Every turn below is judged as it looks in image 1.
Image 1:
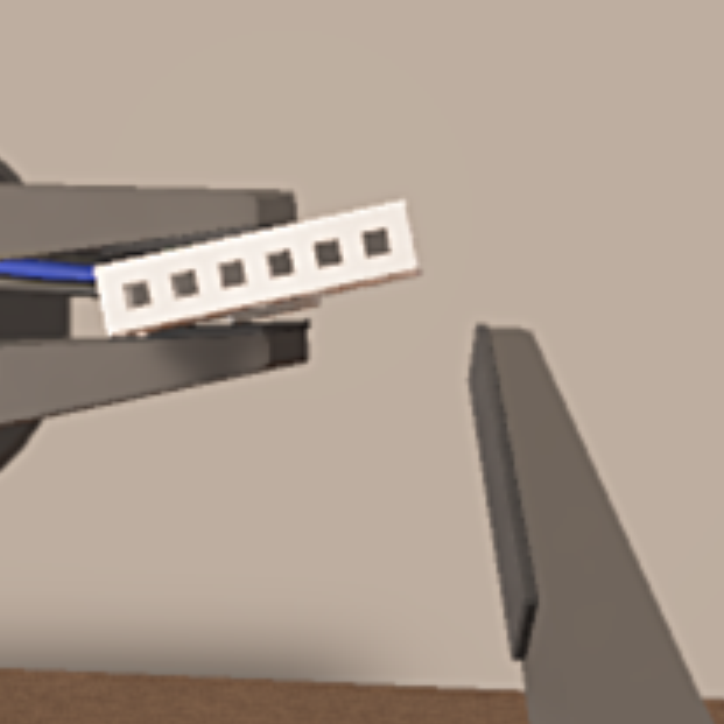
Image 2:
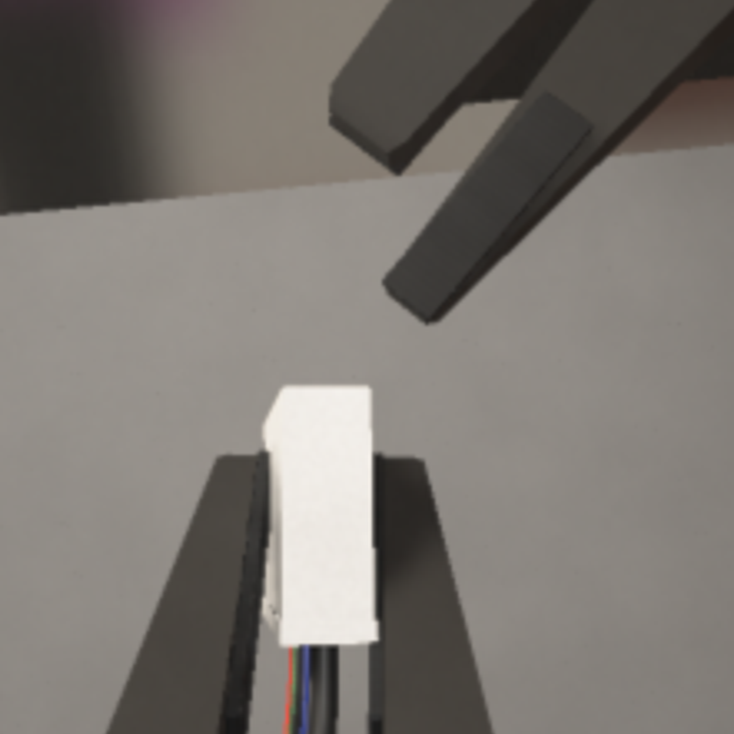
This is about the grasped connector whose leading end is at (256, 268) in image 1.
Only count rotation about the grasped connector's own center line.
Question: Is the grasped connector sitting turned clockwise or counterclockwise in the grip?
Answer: Counterclockwise
